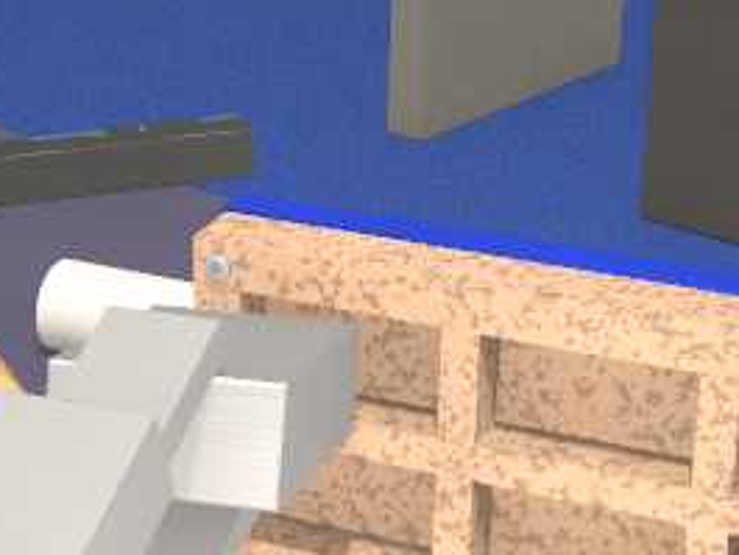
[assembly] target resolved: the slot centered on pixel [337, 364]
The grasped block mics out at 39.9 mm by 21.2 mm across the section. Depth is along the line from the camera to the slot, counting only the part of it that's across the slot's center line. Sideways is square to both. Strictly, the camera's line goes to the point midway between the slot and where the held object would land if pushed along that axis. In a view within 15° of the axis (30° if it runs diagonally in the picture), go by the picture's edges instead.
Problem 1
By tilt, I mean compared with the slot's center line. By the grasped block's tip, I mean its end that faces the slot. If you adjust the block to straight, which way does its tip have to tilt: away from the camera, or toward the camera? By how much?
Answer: Toward the camera, 20 degrees

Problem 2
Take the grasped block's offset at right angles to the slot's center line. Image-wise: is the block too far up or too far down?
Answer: Too far up

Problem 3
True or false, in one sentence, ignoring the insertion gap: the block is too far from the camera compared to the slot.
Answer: True, it is too far from the camera.
